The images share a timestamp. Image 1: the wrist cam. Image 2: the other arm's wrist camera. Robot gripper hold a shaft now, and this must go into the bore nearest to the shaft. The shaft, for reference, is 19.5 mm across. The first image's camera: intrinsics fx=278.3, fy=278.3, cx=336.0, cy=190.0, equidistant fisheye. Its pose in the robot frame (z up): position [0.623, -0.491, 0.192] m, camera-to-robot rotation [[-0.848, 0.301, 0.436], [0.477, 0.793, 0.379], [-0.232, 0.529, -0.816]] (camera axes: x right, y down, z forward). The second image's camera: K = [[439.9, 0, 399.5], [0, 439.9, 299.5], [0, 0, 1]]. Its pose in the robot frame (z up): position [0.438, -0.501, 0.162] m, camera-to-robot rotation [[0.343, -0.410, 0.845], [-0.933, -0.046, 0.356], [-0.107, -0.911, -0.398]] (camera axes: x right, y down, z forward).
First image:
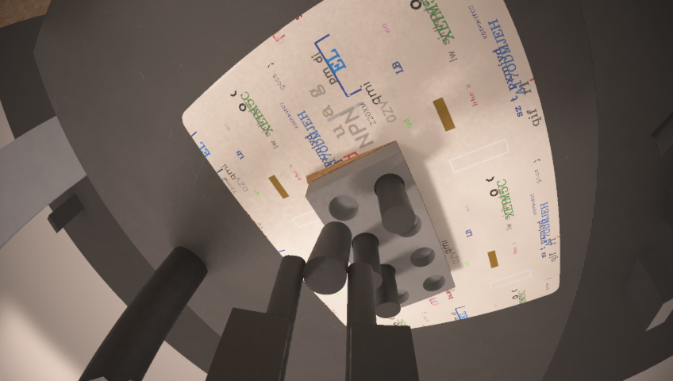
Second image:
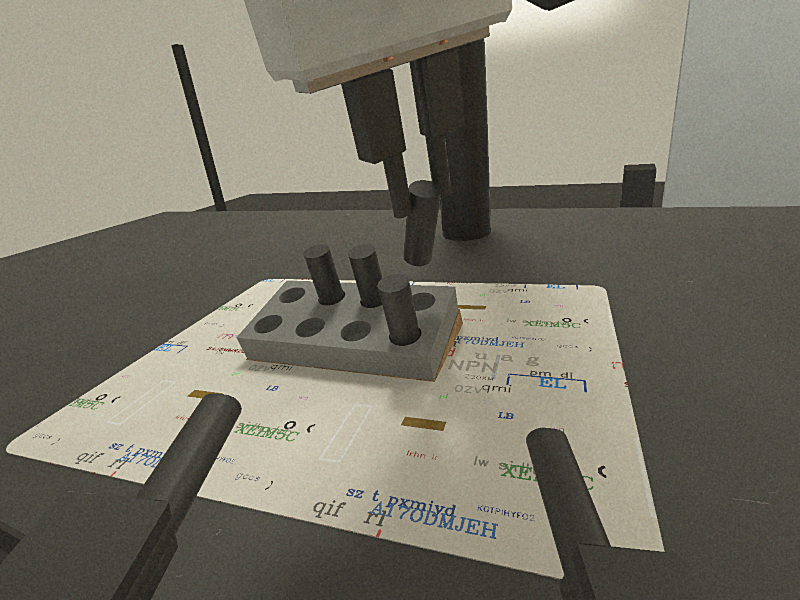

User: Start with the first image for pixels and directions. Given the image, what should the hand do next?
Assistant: Tilt the shaft's back end 4° right and 16° away from the camera, pivoting on its tip. Move the shaft 4 mm right. Then slide it straight in.
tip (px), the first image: [336, 236]
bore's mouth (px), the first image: [343, 208]
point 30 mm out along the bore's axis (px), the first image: [342, 232]
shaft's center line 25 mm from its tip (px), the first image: [331, 252]
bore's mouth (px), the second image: [420, 301]
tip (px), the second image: [417, 256]
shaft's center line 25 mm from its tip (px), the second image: [420, 226]
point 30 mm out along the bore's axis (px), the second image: [413, 266]
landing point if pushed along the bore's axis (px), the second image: [425, 299]
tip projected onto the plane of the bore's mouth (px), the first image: [338, 207]
